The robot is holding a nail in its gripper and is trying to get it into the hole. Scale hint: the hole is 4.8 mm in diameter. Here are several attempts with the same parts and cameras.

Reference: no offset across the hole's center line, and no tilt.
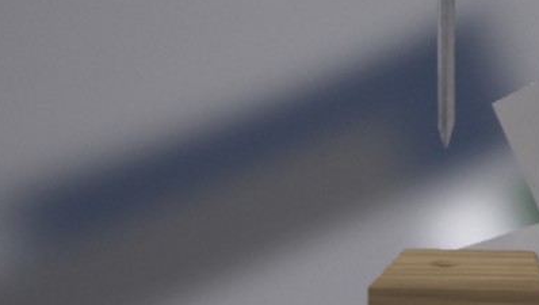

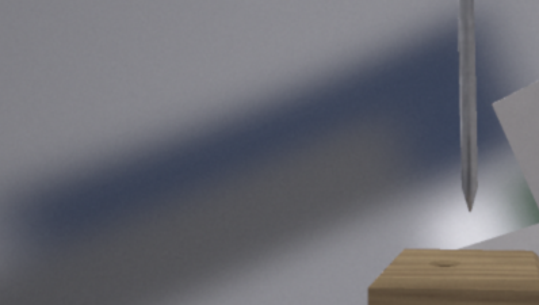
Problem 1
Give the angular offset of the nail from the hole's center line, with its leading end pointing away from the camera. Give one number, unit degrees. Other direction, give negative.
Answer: -1

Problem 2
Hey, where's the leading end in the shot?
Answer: (470, 211)

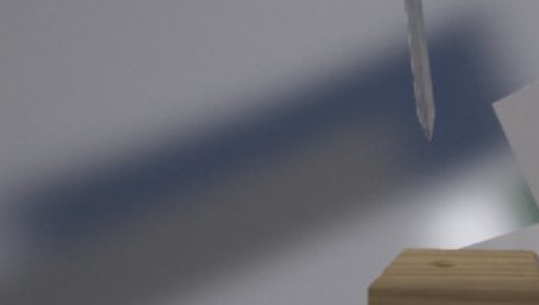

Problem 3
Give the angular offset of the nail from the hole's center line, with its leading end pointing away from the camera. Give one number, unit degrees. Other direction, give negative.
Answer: -2

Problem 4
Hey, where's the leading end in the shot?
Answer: (429, 141)

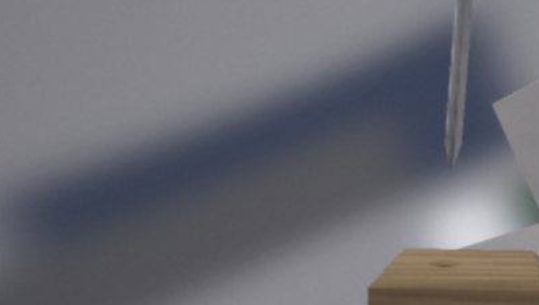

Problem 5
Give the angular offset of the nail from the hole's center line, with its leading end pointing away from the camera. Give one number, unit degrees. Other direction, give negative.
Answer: 0

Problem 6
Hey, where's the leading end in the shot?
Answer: (451, 169)

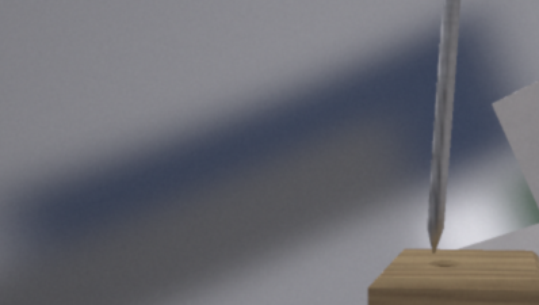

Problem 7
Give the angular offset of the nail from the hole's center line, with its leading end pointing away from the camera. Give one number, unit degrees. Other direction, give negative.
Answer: 3

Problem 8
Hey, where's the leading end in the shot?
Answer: (433, 253)

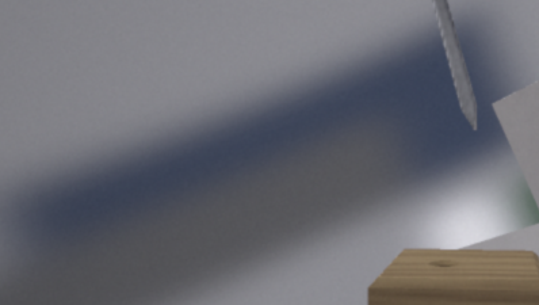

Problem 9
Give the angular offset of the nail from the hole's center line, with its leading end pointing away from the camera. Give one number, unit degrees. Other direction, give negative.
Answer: -20

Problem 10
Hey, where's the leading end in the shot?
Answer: (475, 129)

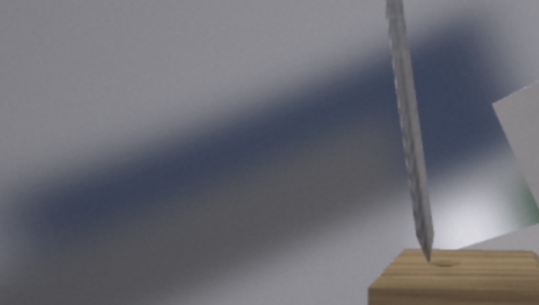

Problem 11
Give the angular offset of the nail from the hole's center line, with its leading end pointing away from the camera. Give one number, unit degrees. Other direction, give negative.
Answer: 0

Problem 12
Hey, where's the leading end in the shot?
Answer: (428, 262)

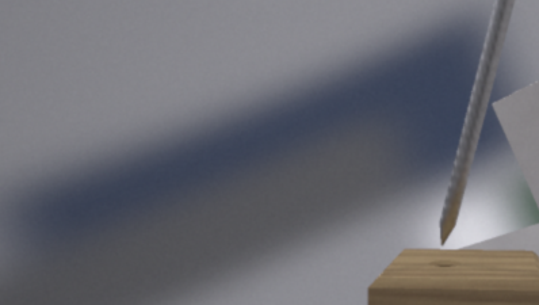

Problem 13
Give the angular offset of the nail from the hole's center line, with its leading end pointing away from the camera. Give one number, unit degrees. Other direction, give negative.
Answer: 18

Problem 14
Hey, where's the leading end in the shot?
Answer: (442, 245)
